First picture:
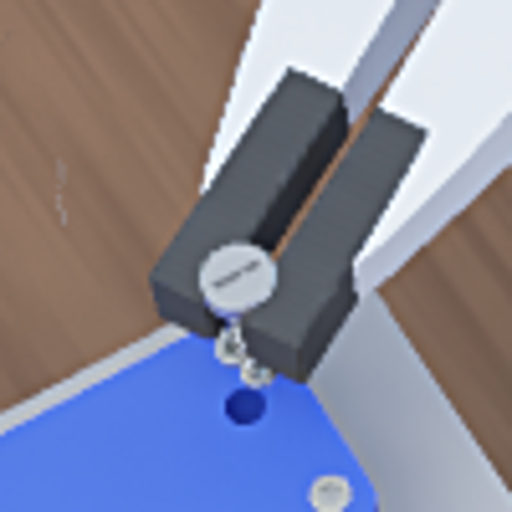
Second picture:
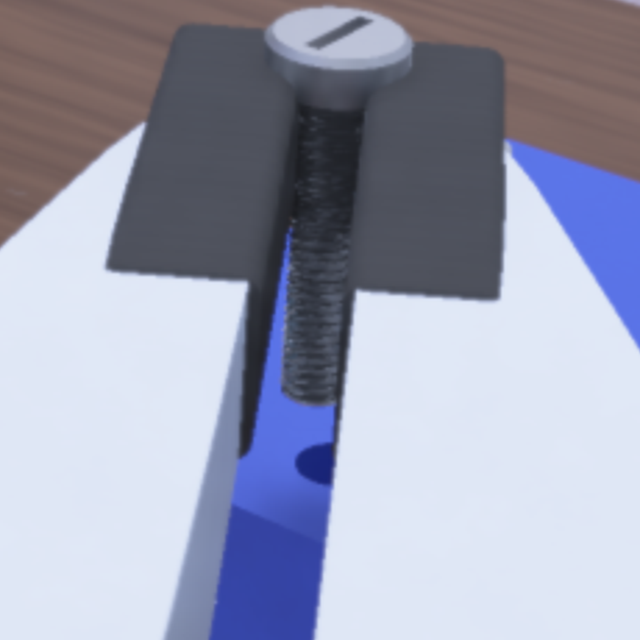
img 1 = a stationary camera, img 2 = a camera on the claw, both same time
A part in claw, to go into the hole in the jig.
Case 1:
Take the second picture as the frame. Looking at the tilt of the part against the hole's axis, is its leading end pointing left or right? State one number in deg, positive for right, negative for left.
0
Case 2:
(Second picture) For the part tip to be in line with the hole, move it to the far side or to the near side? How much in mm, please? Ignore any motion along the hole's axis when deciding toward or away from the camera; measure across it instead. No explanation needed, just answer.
2.2 mm to the far side
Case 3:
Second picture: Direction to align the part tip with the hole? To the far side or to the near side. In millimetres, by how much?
2.2 mm to the far side
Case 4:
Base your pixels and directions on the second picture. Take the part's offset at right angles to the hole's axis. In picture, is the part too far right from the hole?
No
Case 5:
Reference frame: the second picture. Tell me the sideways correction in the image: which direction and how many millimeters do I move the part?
Right, 1.7 mm
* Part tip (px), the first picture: [259, 372]
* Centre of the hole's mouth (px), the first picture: [245, 406]
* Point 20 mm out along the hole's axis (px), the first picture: [229, 335]
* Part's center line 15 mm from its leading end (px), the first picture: [247, 318]
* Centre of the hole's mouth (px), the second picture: [333, 464]
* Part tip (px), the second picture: [315, 390]
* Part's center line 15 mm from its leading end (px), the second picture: [328, 194]
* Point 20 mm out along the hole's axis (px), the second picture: [352, 213]
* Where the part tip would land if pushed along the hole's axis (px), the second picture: [308, 480]
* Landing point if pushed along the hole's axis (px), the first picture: [264, 397]
